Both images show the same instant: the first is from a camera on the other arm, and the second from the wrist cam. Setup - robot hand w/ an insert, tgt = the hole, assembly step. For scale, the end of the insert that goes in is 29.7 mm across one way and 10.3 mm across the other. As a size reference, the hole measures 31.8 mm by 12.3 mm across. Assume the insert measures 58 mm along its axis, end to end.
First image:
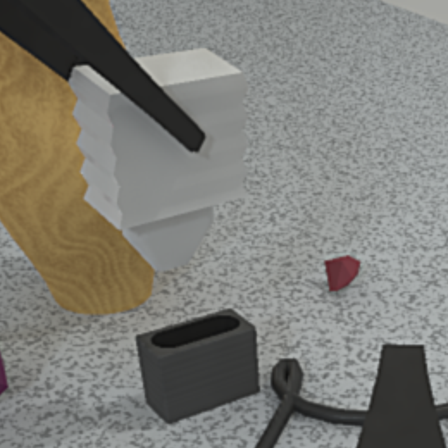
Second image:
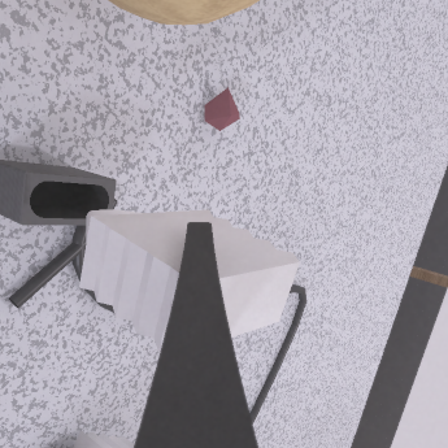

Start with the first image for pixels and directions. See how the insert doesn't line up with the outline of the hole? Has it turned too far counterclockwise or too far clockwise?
counterclockwise
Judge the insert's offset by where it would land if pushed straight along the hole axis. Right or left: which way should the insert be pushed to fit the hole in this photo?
It should be pushed to the right.
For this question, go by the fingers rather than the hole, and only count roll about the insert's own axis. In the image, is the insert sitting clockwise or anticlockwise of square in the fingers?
clockwise
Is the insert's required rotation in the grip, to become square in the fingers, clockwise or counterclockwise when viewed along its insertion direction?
Counterclockwise
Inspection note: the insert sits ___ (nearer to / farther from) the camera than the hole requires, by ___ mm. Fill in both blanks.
Nearer to, 2.2 mm
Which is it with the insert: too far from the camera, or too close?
Too close to the camera, 2.2 mm.
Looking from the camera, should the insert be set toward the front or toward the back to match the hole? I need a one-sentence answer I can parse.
It should be set toward the back.
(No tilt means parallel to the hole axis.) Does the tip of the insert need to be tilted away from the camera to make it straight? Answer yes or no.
no
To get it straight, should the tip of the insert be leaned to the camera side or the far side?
Lean it 8° to the camera side.
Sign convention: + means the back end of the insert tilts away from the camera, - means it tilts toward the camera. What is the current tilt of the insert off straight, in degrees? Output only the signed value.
-8
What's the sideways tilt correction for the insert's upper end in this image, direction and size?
Left, 4°
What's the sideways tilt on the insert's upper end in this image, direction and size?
Right, 4°
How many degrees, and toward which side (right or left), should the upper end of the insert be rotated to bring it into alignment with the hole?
4° to the left
